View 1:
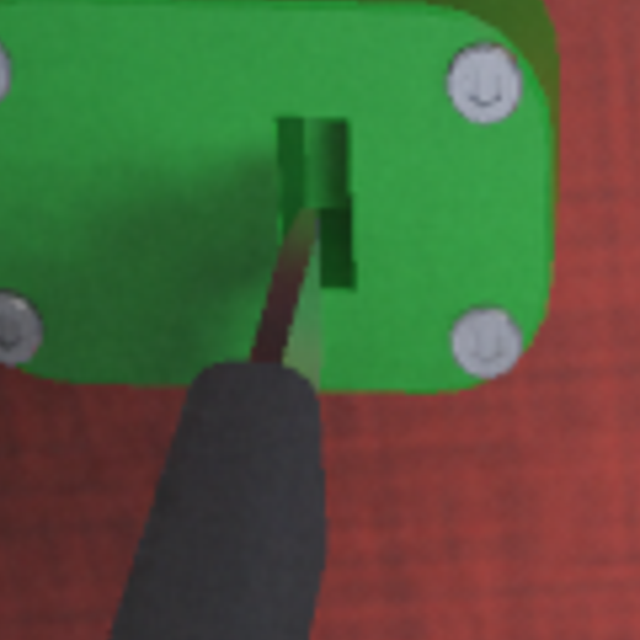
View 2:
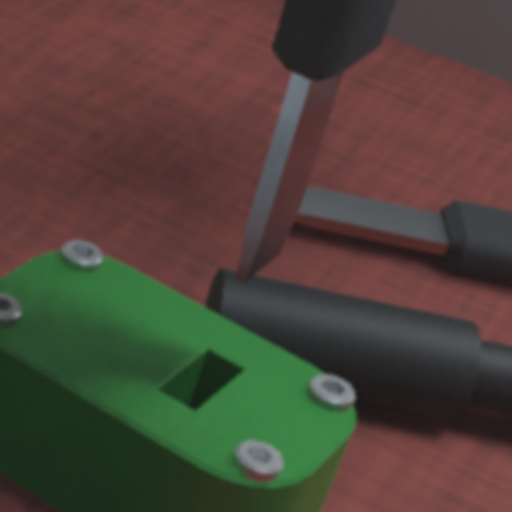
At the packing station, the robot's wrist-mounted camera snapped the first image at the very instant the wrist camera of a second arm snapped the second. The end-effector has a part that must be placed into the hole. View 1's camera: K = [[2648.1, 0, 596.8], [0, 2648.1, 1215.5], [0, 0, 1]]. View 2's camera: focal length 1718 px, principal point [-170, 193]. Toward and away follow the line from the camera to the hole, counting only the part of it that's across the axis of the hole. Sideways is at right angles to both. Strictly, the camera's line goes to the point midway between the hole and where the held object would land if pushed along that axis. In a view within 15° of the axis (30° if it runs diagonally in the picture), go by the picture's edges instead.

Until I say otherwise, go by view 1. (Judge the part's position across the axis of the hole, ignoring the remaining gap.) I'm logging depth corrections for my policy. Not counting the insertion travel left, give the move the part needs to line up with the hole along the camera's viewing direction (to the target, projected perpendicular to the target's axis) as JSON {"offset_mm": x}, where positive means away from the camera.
{"offset_mm": 2}
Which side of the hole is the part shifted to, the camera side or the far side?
The camera side, 2 mm.
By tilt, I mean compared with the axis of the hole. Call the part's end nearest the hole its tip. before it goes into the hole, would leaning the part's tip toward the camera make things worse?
yes
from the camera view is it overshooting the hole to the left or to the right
to the right
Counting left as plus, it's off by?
-1 mm
